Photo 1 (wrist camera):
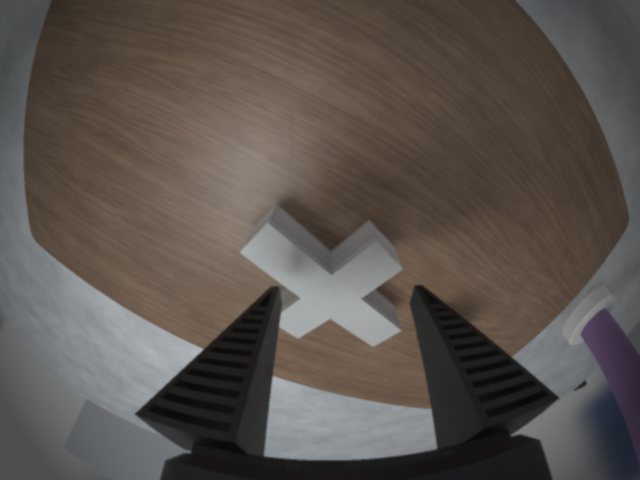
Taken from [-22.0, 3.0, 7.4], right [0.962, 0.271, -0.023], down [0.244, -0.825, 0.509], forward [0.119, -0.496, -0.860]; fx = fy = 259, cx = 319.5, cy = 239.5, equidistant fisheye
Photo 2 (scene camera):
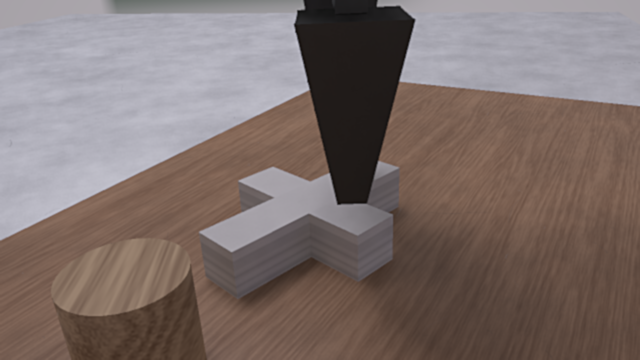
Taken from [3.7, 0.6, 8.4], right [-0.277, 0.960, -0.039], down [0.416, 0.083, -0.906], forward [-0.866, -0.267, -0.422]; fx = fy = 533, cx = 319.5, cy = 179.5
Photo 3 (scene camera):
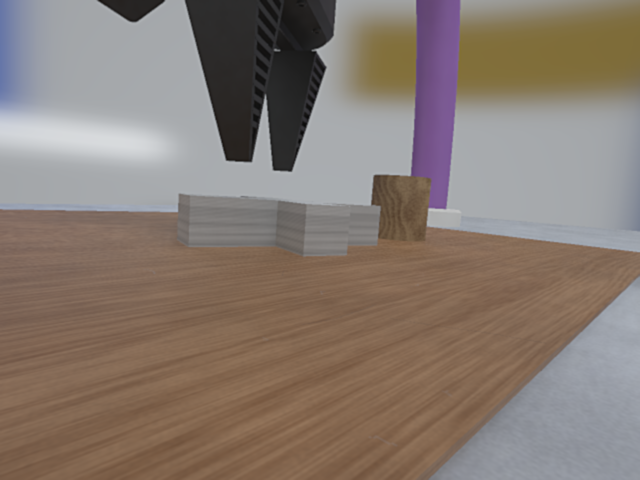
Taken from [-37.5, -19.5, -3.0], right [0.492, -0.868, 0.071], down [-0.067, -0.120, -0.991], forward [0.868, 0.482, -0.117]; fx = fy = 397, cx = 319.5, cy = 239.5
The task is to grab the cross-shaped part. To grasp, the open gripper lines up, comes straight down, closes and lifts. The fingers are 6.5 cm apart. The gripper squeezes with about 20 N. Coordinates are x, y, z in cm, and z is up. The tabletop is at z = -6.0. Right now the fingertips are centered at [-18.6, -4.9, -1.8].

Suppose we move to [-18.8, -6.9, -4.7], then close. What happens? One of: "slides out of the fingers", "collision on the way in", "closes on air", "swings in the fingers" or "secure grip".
secure grip

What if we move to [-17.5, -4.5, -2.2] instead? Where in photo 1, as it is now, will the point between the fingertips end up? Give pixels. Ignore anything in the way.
[371, 290]

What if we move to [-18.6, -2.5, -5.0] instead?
[358, 223]

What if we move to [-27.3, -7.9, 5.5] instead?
[119, 410]
